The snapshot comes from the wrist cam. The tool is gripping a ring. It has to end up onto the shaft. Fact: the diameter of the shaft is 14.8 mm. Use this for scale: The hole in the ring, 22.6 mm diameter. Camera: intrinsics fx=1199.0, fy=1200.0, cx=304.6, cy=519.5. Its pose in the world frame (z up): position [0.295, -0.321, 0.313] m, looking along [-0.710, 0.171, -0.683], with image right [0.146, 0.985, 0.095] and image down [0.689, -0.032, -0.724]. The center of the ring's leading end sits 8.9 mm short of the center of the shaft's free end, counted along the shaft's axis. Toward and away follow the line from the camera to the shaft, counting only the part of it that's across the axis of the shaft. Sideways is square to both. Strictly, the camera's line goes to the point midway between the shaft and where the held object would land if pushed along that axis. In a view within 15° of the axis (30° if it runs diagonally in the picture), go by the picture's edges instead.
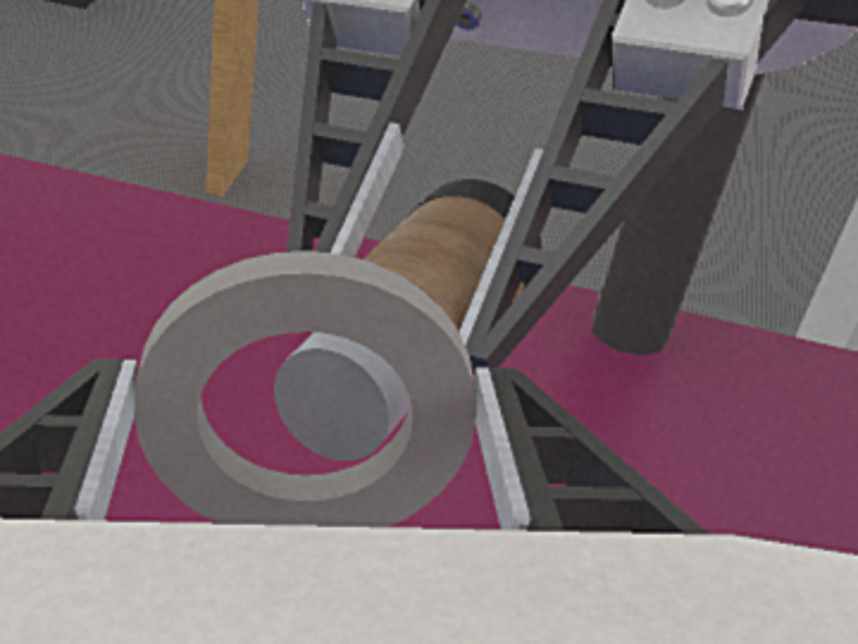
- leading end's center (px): (305, 396)
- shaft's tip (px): (330, 406)
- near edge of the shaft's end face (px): (364, 369)
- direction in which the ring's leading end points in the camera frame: [0.01, -0.69, 0.73]
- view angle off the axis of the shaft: 40 degrees
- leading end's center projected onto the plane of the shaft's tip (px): (341, 358)
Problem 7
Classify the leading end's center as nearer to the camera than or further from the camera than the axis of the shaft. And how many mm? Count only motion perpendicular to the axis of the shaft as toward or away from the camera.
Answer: nearer, 6.2 mm
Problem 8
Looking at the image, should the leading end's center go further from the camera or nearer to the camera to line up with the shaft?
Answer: further
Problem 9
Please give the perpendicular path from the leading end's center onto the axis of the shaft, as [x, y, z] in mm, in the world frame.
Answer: [0.0, -0.5, -6.7]
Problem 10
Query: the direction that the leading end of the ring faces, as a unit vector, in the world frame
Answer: [-0.99, 0.16, 0.00]
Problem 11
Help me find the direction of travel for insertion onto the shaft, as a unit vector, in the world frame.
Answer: [-0.81, 0.58, -0.04]
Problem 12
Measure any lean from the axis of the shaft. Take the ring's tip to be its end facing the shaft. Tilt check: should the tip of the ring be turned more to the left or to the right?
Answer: right
